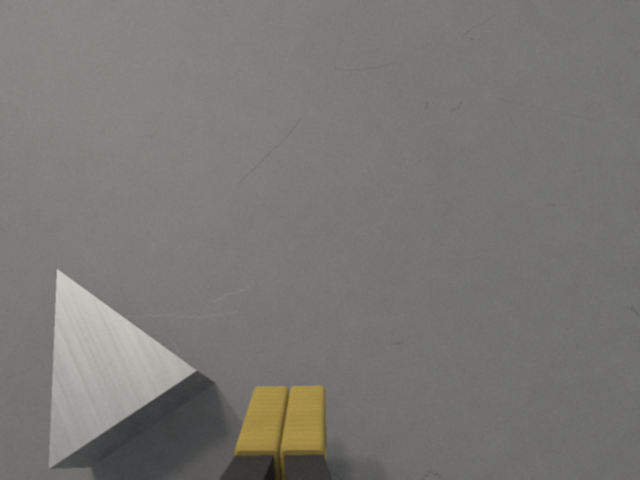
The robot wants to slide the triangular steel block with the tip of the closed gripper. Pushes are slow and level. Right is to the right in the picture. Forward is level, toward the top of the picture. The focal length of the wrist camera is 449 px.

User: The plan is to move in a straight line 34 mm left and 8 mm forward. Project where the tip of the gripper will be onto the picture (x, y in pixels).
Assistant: [151, 376]

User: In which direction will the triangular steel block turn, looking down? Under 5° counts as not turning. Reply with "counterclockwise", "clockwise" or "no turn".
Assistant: counterclockwise
